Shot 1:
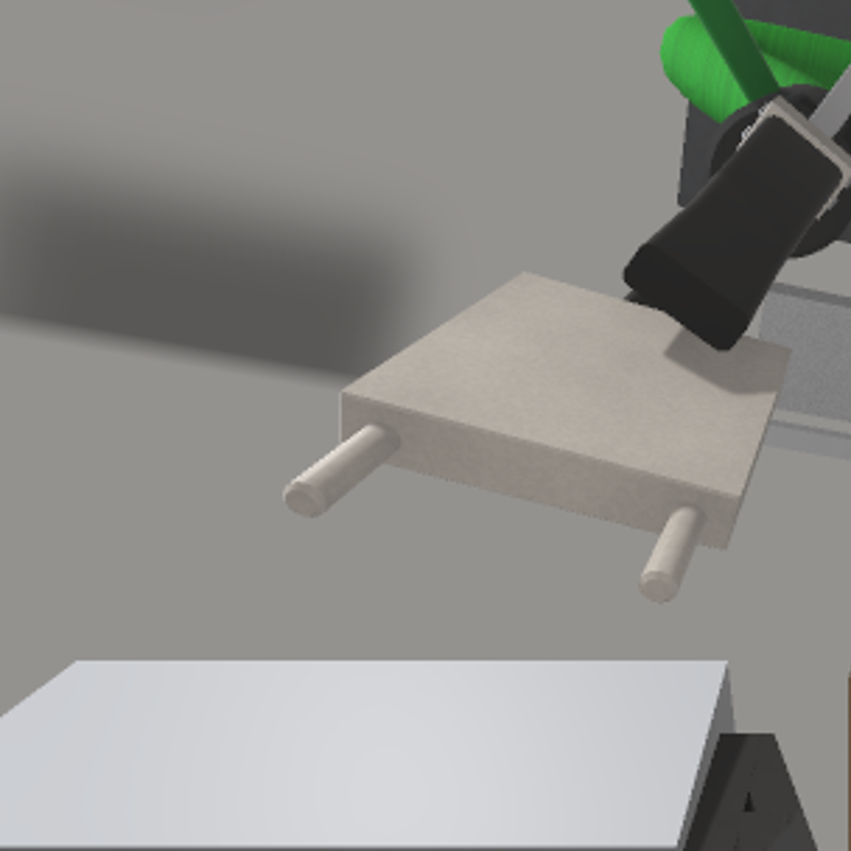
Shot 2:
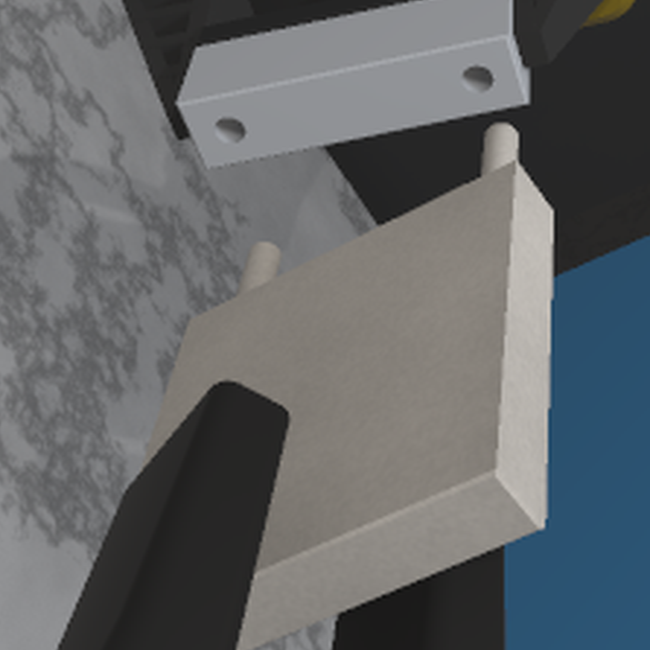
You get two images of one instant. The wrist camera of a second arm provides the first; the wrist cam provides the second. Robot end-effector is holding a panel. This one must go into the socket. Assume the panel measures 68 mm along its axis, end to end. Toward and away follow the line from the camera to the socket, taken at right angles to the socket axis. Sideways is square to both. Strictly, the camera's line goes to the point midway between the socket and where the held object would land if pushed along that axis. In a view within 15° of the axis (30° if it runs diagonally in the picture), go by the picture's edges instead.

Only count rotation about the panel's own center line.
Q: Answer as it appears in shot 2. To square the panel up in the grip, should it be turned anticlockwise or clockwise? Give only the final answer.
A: Anticlockwise
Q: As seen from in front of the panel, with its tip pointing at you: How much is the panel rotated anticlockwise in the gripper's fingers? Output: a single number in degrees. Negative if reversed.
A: +23
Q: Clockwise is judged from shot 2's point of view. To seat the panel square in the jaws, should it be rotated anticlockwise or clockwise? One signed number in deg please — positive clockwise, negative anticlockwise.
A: -23
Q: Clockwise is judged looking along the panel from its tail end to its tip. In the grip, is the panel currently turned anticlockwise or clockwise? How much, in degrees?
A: Clockwise, 23 deg
